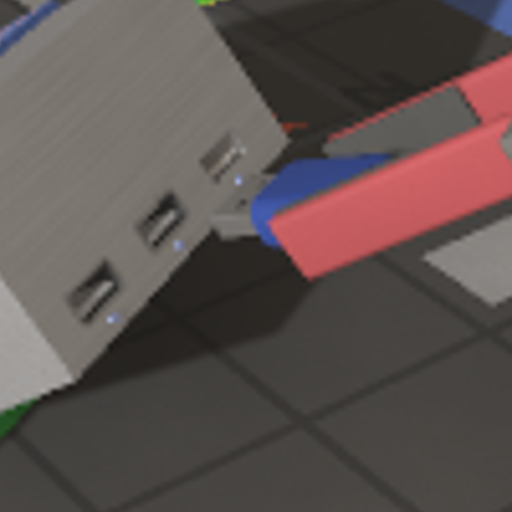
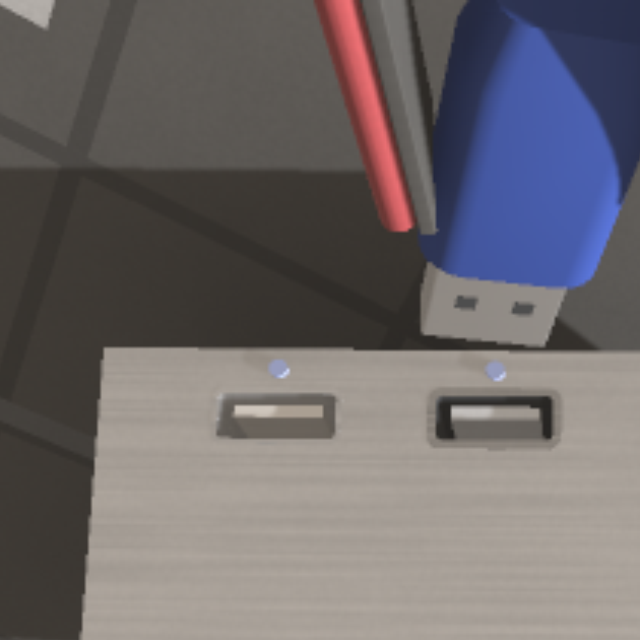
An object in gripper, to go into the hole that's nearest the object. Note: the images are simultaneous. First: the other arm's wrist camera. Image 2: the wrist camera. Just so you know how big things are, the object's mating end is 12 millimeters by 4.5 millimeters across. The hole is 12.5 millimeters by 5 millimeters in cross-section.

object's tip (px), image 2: (482, 322)
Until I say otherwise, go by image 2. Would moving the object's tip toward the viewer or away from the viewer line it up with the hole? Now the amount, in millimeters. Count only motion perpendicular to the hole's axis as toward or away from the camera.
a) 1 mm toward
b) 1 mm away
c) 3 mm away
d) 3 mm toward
d
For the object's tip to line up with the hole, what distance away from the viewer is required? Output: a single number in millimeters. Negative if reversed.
-3
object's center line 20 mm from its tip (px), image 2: (525, 178)
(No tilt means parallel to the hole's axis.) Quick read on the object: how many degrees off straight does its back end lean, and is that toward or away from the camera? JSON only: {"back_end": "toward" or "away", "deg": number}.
{"back_end": "away", "deg": 7}
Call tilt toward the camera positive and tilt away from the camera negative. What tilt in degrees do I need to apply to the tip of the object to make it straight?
-7°
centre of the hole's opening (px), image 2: (494, 418)
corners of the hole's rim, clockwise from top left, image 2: (436, 395), (553, 396), (552, 440), (435, 439)
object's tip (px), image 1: (236, 206)
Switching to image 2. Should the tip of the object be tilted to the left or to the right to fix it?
The tip should be tilted to the right.
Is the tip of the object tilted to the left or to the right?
The tip is tilted to the left.
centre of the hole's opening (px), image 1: (162, 221)
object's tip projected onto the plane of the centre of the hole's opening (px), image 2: (495, 391)
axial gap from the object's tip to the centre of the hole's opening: 16 mm
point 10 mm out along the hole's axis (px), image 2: (486, 378)
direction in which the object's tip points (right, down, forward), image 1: [-0.69, 0.02, 0.72]
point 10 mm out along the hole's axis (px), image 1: (202, 202)
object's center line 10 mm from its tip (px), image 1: (275, 203)
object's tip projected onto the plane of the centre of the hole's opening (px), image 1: (171, 235)
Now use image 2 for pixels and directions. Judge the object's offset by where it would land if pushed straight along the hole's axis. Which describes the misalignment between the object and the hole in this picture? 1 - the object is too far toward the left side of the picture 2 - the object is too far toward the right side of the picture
2
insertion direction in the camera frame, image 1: [-0.74, 0.30, 0.60]
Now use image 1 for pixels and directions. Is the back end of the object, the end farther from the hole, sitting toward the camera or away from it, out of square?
Toward the camera
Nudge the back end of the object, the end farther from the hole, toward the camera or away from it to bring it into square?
Away from it
